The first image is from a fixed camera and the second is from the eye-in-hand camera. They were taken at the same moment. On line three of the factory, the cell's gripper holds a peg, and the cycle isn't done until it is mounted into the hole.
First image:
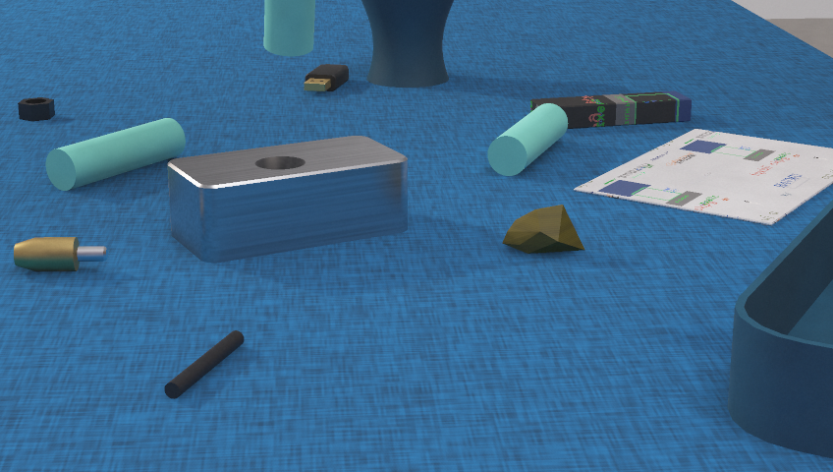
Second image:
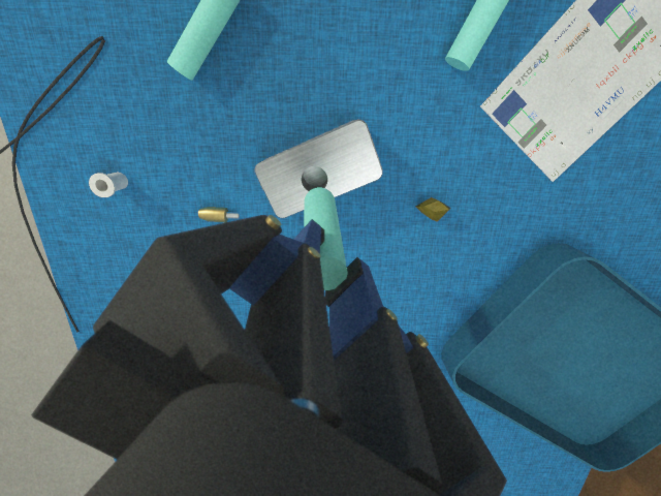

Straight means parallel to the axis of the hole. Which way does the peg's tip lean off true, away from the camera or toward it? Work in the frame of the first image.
Away

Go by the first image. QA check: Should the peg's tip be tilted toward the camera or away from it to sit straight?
The tip should be tilted 13.4° toward the camera.

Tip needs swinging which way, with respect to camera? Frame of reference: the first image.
Toward the camera.

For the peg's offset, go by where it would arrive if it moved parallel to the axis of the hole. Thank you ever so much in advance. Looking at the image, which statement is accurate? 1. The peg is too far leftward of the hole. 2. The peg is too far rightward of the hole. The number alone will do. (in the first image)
2

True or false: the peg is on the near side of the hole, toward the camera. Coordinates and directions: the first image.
True

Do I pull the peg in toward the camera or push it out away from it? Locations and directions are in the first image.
Push it out away from the camera, 5.5 mm.

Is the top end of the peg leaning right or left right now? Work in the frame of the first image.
Right
